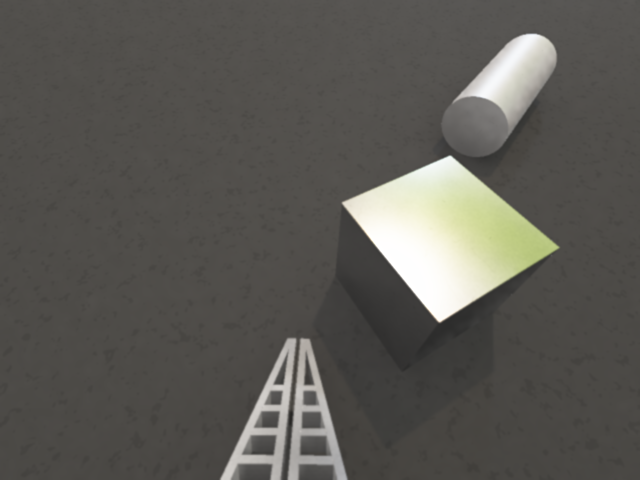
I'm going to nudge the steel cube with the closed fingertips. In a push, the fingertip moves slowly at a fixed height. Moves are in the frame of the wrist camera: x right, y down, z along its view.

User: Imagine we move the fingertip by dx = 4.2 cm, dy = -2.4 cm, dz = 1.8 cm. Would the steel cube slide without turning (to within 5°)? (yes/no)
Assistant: no

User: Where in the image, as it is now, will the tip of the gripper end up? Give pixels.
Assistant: (391, 282)

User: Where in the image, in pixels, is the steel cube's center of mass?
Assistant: (426, 264)

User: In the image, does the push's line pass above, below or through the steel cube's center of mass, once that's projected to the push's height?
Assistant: Above it

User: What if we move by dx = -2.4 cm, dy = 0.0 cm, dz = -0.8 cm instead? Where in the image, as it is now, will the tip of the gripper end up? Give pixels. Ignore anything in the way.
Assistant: (234, 351)

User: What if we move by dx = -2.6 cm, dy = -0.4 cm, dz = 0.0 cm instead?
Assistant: (234, 335)
